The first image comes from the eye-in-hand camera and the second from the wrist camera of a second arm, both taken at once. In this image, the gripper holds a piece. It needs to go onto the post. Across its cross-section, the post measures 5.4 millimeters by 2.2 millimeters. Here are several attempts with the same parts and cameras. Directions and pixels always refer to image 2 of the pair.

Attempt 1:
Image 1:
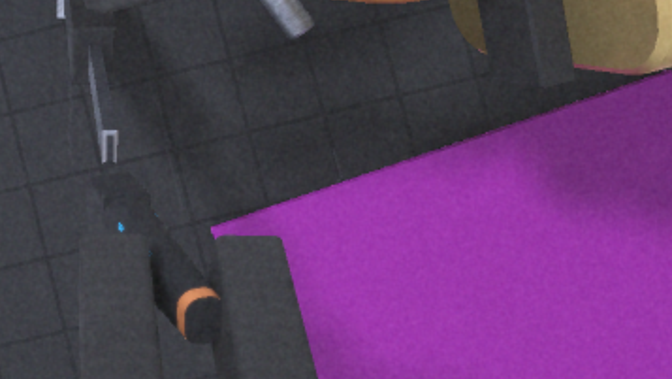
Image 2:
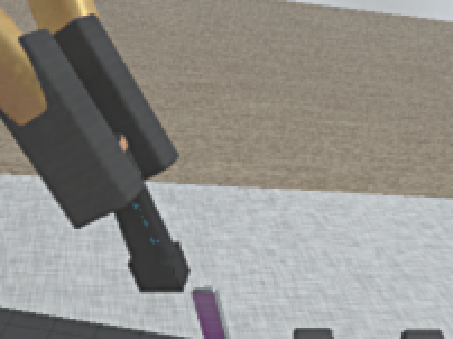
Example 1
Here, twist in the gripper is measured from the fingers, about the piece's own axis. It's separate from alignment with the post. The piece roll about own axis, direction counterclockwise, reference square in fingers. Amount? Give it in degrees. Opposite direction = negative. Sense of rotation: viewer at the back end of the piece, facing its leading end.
3
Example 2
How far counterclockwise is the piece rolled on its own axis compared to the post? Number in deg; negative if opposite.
2
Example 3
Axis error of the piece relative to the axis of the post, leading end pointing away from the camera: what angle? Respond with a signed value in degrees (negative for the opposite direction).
14
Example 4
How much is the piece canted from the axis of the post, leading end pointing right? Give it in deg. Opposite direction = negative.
5
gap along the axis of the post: 2 mm

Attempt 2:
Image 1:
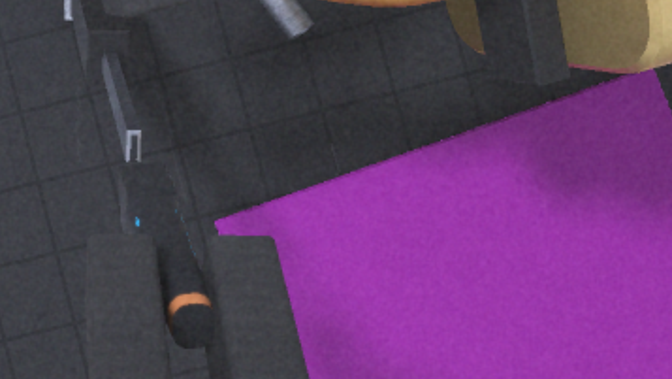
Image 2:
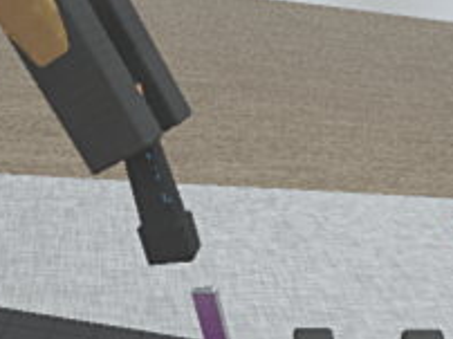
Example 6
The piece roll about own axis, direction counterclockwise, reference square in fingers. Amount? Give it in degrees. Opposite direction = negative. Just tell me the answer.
4
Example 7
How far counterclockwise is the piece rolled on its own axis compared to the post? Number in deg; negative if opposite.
4
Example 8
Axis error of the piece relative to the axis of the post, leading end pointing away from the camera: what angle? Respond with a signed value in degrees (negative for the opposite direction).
2
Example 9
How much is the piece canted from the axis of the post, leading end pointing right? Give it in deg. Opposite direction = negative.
2
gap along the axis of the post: 8 mm

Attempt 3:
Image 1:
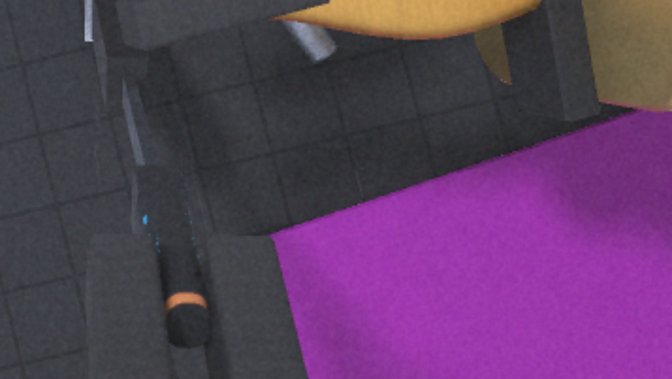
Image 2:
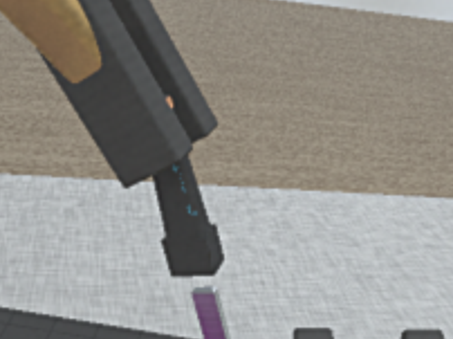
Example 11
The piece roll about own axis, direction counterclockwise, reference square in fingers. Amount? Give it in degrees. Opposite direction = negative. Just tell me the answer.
0
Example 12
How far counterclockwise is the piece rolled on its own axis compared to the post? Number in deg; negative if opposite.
0
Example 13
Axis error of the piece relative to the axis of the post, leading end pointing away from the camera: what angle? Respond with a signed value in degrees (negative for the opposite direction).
0
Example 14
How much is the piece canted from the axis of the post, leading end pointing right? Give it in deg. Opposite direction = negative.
0
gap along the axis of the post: 5 mm

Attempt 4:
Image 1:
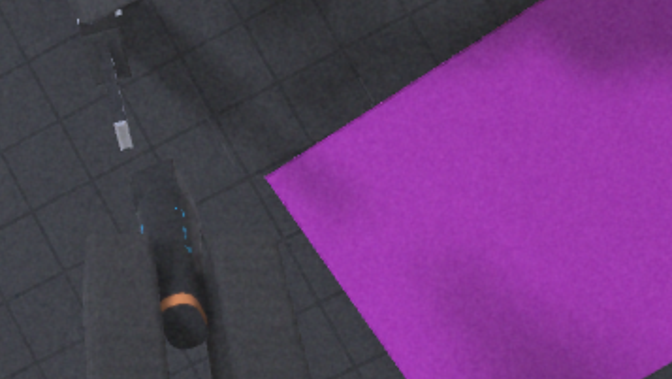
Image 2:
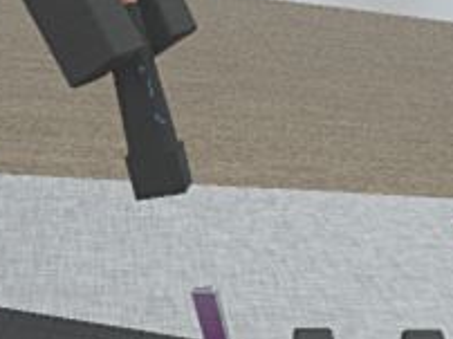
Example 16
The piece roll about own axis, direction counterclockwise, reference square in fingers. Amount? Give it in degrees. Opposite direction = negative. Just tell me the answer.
26
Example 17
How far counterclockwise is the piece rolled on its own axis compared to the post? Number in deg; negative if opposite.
11
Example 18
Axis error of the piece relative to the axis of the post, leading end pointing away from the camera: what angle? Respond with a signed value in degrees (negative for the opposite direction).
-3
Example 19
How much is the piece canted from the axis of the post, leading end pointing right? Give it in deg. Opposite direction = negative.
-1
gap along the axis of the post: 24 mm
